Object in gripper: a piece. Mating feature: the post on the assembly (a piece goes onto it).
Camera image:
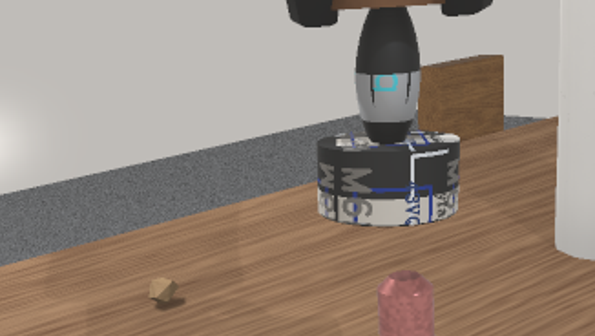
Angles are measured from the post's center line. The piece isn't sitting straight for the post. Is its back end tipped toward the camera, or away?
Away

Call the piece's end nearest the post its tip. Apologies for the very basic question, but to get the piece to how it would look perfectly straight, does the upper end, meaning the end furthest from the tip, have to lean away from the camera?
No

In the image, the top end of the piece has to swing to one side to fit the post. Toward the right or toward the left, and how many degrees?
Toward the left, 3°

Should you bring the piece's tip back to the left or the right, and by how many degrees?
The right, 3°
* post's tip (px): [404, 275]
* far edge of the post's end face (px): [404, 270]
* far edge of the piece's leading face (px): [386, 196]
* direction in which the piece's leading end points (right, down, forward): [0.05, 0.95, 0.30]
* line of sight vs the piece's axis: 77°
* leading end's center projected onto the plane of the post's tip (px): [390, 277]
